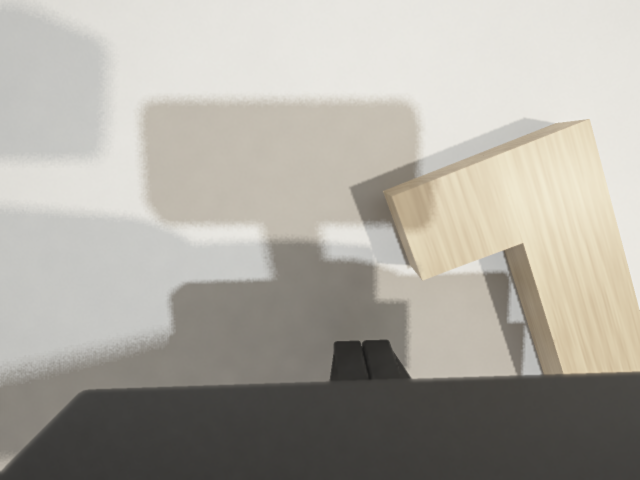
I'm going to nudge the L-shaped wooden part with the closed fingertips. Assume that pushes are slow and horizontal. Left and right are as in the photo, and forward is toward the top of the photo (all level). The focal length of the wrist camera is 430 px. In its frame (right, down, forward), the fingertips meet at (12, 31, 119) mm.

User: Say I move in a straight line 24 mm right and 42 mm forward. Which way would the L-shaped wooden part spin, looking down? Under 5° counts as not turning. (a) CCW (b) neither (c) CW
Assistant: c

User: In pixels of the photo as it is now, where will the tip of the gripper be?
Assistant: (458, 201)

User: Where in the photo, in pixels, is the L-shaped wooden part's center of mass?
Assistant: (539, 263)
